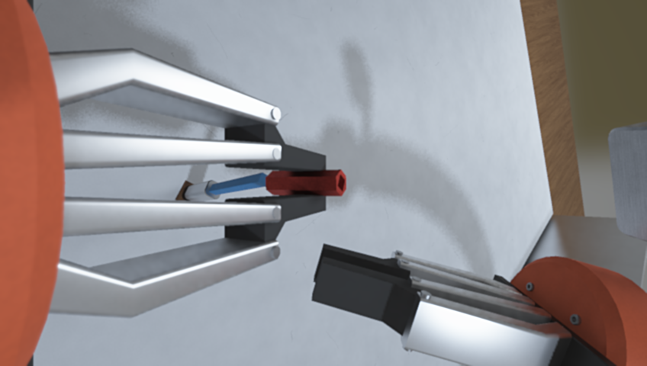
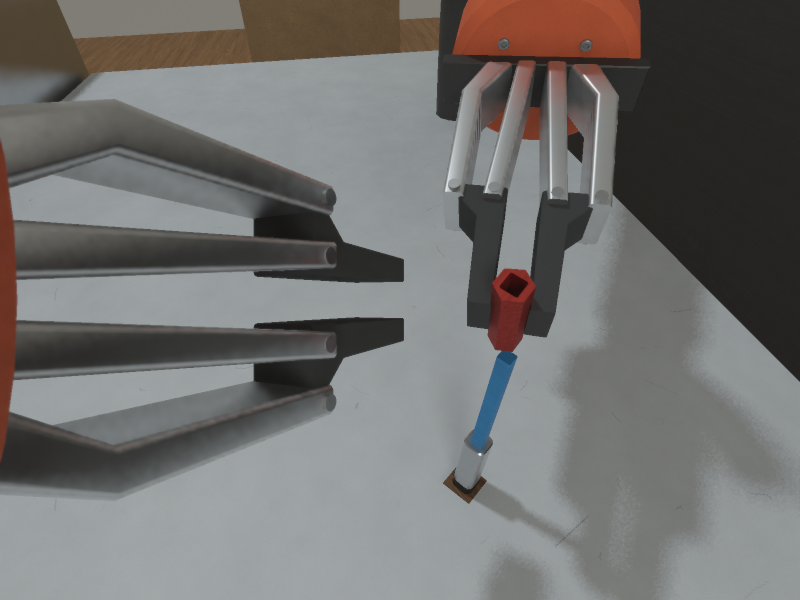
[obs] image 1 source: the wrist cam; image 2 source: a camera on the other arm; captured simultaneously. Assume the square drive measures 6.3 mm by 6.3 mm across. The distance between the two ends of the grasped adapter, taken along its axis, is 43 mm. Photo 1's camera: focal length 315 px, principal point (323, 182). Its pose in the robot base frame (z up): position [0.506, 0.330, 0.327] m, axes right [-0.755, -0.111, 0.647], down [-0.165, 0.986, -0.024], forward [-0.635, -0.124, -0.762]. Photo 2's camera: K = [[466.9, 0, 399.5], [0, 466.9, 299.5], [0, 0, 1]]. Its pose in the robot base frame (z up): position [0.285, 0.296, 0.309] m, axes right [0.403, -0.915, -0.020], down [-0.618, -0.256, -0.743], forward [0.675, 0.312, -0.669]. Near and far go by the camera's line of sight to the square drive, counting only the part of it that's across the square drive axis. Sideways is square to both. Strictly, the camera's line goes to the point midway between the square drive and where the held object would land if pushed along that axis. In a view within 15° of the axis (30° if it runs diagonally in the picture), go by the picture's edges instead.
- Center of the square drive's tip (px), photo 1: (264, 179)
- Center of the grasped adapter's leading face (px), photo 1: (271, 182)
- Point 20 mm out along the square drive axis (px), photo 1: (284, 175)
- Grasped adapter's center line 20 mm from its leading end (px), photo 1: (302, 182)
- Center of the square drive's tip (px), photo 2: (507, 356)
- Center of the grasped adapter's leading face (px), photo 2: (504, 337)
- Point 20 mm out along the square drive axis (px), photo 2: (518, 323)
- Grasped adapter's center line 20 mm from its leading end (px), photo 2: (508, 315)
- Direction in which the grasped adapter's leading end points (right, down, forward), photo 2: [0.13, 0.46, 0.88]
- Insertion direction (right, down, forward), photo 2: [-0.04, 0.70, 0.71]
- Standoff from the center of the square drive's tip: 9.3 mm
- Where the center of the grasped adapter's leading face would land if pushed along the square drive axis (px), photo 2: (500, 352)
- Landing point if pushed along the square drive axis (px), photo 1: (262, 184)
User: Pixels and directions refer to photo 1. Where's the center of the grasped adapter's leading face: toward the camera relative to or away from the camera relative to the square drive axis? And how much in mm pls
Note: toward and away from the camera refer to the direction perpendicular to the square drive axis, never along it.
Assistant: 1.8 mm toward
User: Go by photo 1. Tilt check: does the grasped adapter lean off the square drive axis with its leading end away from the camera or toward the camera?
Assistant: Toward
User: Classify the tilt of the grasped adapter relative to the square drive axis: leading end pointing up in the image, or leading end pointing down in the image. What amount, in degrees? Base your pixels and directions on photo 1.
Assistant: 8 degrees up
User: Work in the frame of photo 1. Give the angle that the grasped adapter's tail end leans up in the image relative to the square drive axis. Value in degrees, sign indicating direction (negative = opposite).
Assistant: -8
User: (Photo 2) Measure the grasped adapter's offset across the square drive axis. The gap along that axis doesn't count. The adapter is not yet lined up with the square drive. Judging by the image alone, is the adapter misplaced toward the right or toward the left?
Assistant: Toward the left
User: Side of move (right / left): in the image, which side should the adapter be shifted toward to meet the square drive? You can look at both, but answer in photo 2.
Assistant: Right
